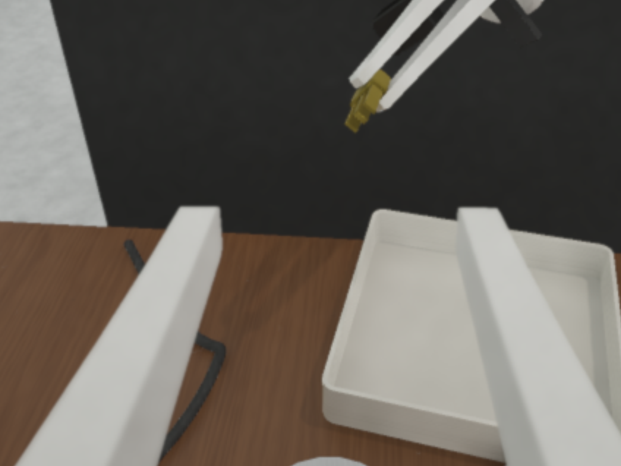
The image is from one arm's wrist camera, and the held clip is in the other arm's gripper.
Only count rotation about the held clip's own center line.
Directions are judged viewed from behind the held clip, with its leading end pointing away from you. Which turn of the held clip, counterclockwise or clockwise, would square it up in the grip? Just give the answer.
counterclockwise
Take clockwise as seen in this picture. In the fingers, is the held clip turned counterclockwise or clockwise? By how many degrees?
counterclockwise, 10.3°
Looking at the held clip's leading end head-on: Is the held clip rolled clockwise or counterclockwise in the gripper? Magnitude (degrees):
counterclockwise, 10.3°
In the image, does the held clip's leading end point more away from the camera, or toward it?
toward
